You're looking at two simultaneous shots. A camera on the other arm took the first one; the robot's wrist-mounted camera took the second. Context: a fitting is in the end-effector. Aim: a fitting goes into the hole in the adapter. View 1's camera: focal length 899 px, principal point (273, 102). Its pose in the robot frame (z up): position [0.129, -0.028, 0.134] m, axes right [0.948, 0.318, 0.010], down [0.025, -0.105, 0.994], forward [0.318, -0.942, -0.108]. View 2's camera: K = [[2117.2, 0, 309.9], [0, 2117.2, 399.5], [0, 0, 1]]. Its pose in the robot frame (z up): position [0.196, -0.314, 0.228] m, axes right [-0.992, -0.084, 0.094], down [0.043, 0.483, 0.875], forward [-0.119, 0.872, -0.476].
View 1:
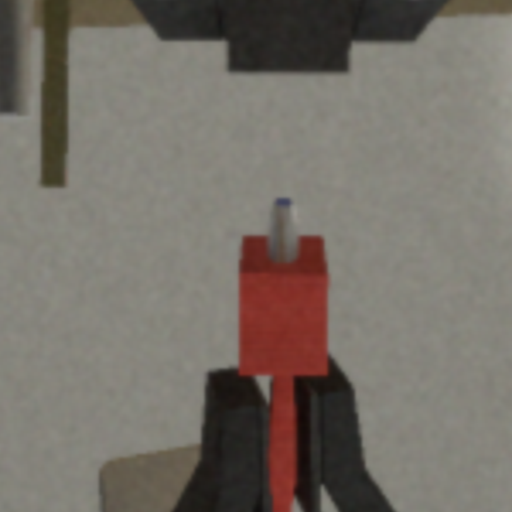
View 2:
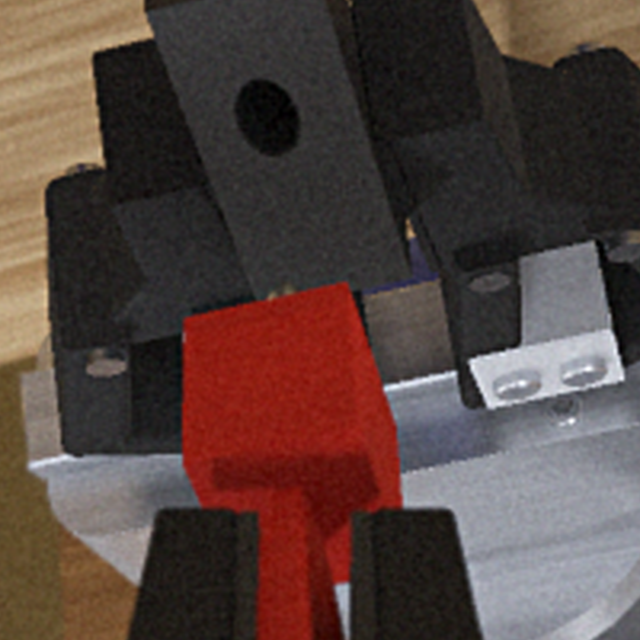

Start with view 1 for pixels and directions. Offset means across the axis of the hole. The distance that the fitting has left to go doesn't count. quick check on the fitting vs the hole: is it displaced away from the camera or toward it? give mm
toward the camera, 2.0 mm
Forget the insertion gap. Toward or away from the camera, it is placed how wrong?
Too much toward the camera
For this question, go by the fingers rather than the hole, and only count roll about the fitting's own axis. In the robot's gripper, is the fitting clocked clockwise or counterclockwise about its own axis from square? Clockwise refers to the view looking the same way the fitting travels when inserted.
counterclockwise
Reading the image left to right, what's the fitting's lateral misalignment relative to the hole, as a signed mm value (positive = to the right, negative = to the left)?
-0.9 mm
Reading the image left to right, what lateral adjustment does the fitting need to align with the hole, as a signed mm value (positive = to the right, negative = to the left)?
+0.9 mm
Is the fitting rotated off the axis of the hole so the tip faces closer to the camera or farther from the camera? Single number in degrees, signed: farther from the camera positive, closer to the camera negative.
0.0
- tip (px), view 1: (283, 201)
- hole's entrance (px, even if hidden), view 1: (290, 49)
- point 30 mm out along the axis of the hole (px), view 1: (288, 236)
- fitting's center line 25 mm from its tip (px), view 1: (282, 350)
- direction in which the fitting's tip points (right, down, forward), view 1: [0.00, -0.98, -0.19]
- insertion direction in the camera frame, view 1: [0.00, -0.98, -0.19]
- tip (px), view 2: (290, 303)
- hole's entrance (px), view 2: (267, 118)
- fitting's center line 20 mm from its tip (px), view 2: (297, 474)
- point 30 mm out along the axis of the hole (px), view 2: (275, 339)
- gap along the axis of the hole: 0.0237 m
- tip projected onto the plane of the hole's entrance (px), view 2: (283, 132)
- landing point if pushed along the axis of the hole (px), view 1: (284, 51)
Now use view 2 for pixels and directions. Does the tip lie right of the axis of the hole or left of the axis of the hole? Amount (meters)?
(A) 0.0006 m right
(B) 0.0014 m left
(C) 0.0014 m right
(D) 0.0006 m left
C
